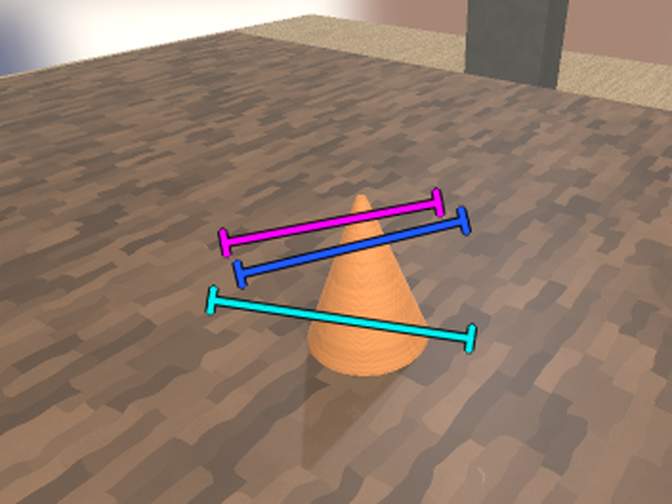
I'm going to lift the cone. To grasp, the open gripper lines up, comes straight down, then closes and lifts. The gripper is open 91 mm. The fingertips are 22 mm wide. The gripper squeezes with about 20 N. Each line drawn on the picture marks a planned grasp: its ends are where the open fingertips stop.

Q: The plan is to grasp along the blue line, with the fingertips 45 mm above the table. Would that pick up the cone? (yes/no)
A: yes
